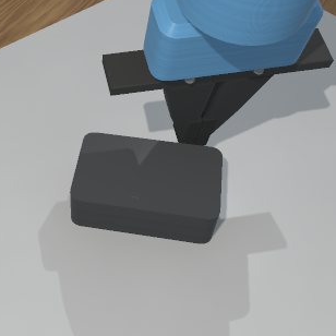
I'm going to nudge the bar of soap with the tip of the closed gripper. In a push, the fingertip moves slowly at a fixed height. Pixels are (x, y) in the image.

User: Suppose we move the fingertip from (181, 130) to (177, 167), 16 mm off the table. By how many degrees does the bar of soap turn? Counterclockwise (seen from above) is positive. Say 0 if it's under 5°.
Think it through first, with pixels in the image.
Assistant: In the image, it goes mostly down.
The center of mass is at (146, 186). Projected to the push's height, it's at (146, 180).
The push's line passes right of the center of mass.
Pushing down, right of the center of mass, turns it clockwise.
Answer: -20
